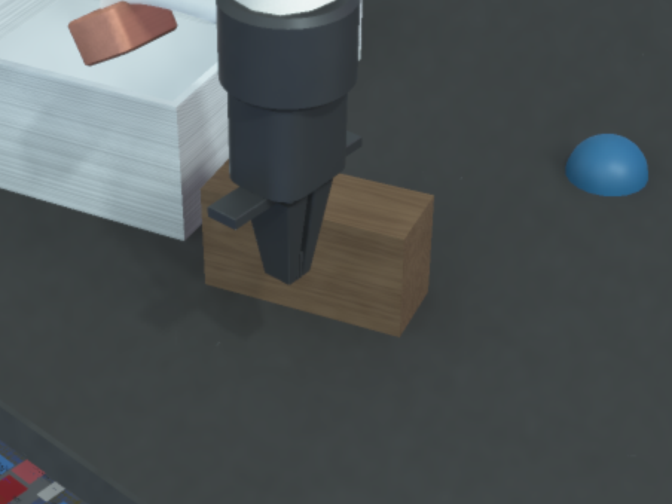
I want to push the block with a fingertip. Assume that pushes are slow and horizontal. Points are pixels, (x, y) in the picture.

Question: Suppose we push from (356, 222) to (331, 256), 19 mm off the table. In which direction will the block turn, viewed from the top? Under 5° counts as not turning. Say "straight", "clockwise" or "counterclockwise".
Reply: clockwise

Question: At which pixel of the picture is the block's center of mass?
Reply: (316, 241)
